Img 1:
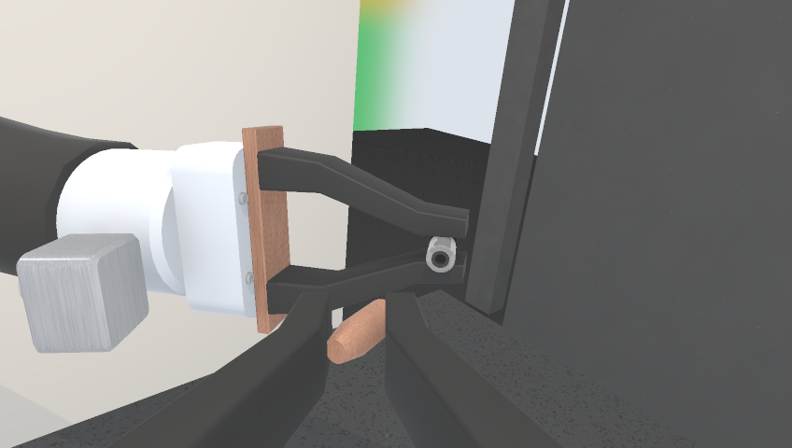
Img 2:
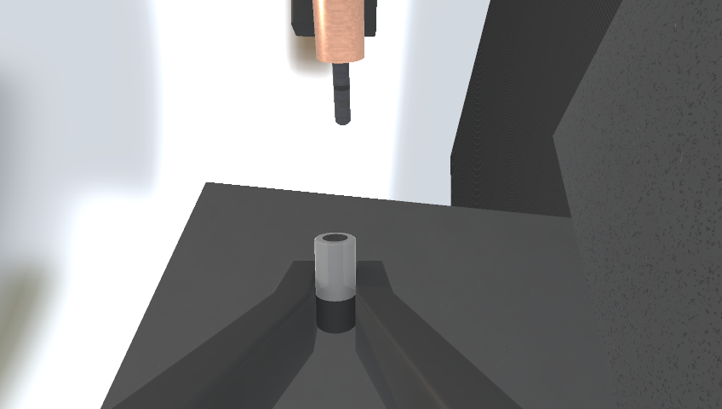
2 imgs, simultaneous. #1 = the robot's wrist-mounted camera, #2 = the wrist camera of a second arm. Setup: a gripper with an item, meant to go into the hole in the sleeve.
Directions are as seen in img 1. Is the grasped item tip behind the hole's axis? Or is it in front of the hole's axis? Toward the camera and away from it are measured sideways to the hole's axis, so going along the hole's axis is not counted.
behind
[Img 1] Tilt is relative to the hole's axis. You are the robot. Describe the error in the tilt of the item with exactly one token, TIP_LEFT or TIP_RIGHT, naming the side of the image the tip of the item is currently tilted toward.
TIP_RIGHT
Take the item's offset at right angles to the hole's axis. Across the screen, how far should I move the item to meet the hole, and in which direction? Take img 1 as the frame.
7.7 mm to the right
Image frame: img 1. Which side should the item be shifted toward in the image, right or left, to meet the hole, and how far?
Right, 7.7 mm
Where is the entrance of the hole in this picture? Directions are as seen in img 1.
(440, 259)
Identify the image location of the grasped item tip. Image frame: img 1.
(407, 297)
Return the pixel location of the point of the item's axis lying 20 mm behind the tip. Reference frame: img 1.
(371, 324)
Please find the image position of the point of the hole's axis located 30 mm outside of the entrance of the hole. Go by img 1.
(434, 293)
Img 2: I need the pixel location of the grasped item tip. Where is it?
(343, 123)
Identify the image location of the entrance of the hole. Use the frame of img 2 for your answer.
(335, 237)
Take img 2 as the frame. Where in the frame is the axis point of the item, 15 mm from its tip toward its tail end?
(340, 52)
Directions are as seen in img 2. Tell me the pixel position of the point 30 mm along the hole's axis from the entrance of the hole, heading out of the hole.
(333, 117)
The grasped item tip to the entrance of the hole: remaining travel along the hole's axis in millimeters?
28.8 mm
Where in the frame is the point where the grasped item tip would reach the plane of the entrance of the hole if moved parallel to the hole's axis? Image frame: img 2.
(344, 248)
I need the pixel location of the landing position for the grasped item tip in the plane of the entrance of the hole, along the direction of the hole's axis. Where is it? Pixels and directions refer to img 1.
(417, 264)
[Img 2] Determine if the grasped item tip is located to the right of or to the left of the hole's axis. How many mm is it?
2.2 mm right
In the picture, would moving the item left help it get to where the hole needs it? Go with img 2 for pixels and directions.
Yes
